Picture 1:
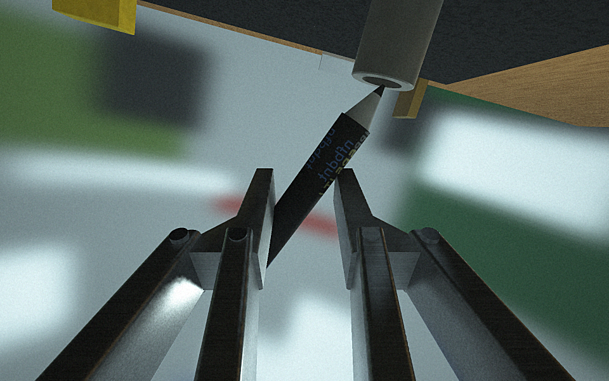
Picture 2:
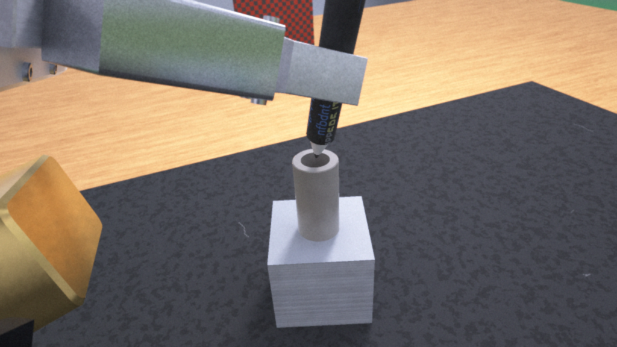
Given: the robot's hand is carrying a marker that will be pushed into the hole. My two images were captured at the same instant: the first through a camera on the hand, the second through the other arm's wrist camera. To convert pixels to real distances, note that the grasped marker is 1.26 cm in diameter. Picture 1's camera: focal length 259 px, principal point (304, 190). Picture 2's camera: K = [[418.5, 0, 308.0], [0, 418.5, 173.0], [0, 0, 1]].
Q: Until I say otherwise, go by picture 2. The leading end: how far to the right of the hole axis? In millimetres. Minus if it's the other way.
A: 0.6

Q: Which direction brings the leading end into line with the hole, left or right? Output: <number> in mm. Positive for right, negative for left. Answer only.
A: -0.6

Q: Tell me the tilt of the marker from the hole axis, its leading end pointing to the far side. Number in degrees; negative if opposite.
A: 19.5

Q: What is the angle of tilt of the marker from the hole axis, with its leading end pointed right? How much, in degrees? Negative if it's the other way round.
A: -8.6

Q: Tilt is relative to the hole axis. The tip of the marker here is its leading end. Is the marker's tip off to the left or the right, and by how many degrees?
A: The left, 8.6°

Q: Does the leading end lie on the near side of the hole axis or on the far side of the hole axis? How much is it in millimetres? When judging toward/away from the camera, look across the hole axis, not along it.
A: 1.6 mm to the far side
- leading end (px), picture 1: (383, 85)
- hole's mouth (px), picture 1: (381, 82)
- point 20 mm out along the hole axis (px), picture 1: (363, 140)
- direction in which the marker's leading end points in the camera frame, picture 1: [0.58, -0.78, -0.24]
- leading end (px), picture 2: (316, 157)
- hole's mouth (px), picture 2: (315, 159)
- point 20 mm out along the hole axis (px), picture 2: (313, 120)
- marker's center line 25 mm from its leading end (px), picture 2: (323, 118)
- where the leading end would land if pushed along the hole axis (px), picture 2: (316, 157)
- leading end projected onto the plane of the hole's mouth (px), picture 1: (384, 84)
